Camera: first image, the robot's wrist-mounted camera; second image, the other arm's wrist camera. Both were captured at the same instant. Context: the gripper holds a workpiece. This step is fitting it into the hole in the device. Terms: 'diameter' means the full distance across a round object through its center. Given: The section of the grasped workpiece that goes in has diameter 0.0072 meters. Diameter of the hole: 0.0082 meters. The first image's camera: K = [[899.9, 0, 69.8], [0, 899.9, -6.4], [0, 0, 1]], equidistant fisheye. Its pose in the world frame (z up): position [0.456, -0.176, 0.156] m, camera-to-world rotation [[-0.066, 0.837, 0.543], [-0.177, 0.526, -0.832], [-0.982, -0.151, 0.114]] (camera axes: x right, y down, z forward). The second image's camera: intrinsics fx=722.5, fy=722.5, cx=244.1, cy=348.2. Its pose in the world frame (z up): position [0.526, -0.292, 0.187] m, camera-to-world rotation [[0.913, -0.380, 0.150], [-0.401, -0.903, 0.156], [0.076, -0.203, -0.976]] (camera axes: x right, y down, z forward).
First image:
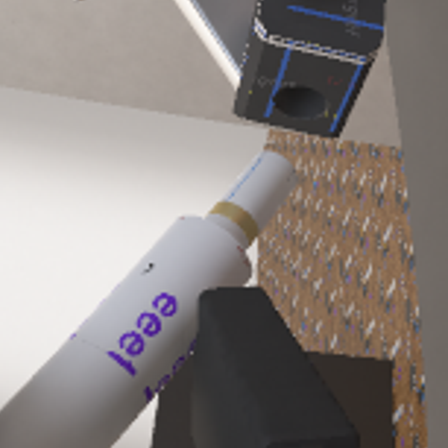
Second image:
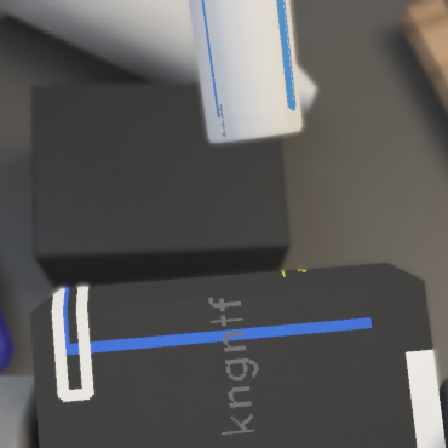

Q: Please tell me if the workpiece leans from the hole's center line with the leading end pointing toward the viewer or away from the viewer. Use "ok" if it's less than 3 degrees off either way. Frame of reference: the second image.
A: Away
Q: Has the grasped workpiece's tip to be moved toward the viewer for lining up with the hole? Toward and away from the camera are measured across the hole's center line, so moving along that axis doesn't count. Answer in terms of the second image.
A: No
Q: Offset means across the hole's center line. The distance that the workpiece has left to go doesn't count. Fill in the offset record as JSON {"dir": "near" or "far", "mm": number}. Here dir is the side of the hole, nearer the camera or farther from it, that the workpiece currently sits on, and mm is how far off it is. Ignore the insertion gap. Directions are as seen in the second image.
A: {"dir": "near", "mm": 1.5}
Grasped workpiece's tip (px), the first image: [277, 169]
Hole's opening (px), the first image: [300, 103]
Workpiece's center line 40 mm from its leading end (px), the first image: [99, 381]
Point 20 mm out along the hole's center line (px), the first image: [279, 222]
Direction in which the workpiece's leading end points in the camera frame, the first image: [0.64, -0.54, 0.55]
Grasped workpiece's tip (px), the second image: [255, 136]
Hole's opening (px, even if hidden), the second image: [262, 292]
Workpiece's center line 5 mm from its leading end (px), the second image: [247, 66]
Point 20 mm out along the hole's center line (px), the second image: [236, 43]
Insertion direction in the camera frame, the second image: [0.10, 0.99, -0.10]
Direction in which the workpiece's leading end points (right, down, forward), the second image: [0.13, 0.94, 0.31]
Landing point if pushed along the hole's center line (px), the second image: [271, 288]
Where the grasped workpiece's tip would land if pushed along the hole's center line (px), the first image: [289, 102]
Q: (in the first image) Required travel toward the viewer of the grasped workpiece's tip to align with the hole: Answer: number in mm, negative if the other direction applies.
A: +0.3
